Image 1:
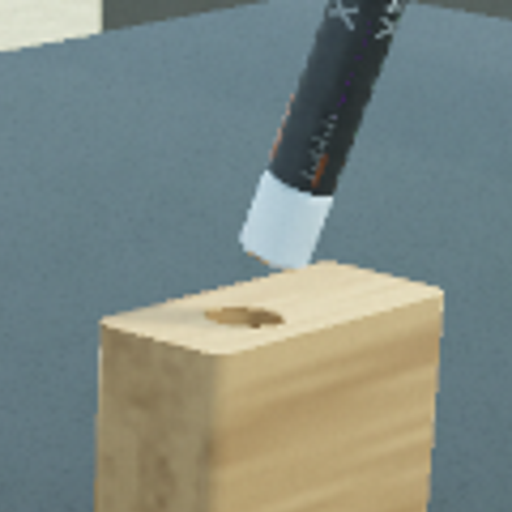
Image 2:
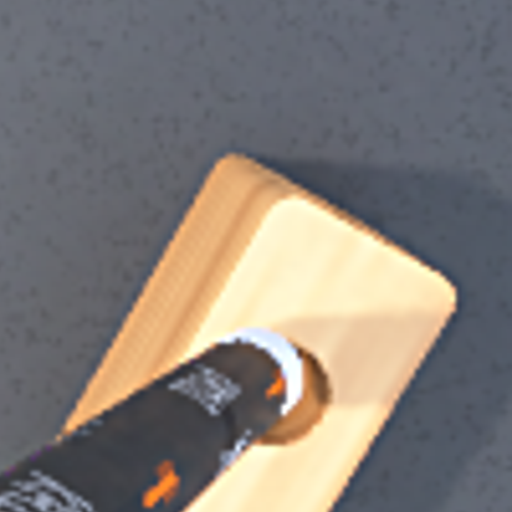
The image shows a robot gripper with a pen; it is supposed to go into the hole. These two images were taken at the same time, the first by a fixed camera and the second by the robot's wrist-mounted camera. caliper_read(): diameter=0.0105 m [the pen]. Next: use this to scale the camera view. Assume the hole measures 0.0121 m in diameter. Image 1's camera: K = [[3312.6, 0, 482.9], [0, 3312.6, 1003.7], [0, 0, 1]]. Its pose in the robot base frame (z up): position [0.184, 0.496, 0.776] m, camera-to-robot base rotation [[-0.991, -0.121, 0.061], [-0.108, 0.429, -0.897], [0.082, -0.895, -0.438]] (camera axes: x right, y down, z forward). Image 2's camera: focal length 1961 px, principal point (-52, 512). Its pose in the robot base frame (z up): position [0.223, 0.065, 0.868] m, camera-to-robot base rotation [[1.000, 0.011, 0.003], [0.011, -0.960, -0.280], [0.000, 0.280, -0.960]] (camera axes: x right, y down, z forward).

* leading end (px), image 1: (272, 256)
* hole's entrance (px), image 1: (244, 316)
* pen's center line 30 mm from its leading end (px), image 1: (343, 65)
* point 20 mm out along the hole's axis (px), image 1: (251, 180)
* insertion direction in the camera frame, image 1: [-0.08, 0.90, 0.44]
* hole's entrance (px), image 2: (276, 394)
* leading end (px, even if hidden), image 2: (254, 375)
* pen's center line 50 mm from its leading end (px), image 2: (164, 446)
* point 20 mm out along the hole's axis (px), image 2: (307, 437)
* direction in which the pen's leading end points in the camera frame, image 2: [0.30, -0.18, 0.94]
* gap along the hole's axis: 10 mm
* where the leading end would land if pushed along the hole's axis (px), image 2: (240, 355)
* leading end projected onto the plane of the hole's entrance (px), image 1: (268, 326)
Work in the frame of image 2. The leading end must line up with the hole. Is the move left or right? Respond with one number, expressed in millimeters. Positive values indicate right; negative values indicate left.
4
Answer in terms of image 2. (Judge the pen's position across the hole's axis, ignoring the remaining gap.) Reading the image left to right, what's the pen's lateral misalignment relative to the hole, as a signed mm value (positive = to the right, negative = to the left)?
-4 mm
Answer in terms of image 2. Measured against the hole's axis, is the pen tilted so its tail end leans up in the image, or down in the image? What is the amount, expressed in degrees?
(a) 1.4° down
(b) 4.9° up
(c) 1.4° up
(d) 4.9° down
b
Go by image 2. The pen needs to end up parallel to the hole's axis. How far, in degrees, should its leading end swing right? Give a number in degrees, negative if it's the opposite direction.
-17.3
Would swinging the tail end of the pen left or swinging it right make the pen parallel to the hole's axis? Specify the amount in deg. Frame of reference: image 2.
right, 17.3°
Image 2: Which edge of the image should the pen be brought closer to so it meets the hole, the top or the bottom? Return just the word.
bottom
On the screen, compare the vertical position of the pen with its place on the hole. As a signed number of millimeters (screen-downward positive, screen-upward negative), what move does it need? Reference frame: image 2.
+5 mm
